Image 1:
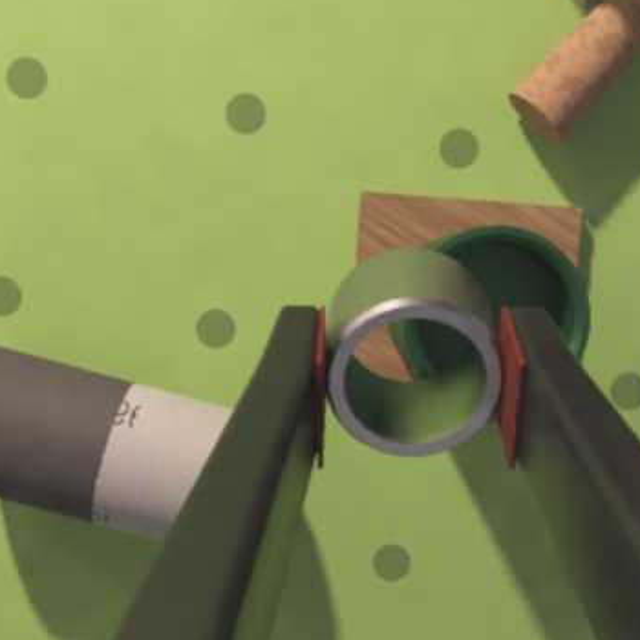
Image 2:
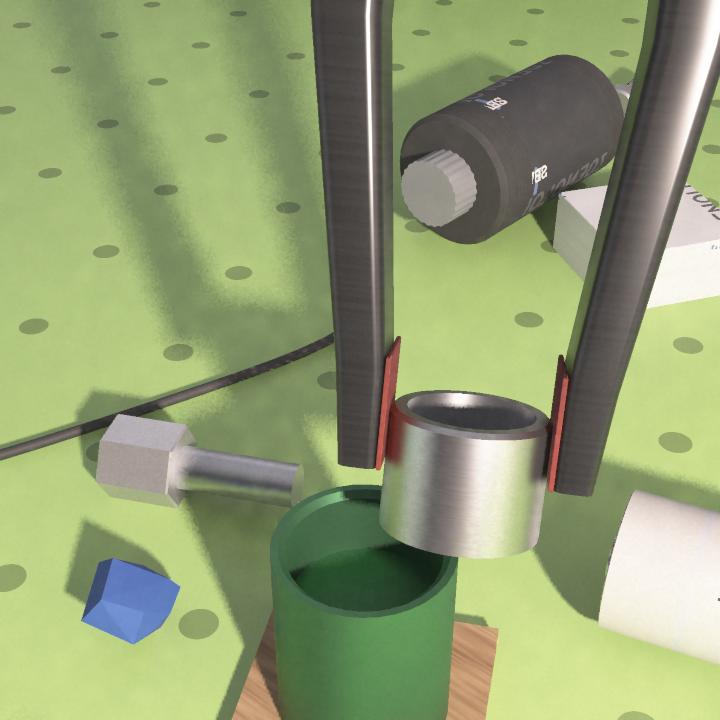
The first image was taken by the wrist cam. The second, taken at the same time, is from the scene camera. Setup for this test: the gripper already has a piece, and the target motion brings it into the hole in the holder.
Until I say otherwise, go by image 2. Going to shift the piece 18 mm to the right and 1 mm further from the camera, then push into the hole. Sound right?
Not yet. That move goes the wrong way. Swing the piece's back end 4 deg to the left and 22 deg nearer to the camera, pivoting on its leading end. Move the piece 18 mm to the left and 1 mm further from the camera. Then slide it straight in.

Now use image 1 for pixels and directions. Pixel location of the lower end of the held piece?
(408, 324)

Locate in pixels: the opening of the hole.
(497, 320)

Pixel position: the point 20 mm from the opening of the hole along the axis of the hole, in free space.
(517, 326)

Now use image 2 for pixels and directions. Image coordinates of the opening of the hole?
(364, 546)

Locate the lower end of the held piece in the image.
(458, 526)

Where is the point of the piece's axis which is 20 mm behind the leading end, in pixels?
(470, 425)

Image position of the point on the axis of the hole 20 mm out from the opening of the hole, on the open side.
(364, 467)

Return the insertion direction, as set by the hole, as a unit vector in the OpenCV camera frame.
[0.00, 0.82, 0.57]

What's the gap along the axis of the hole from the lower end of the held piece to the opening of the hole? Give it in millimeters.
7 mm

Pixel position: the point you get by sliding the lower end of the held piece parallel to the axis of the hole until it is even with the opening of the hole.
(456, 554)

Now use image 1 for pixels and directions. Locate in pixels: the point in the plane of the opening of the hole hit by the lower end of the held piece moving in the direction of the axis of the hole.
(405, 322)
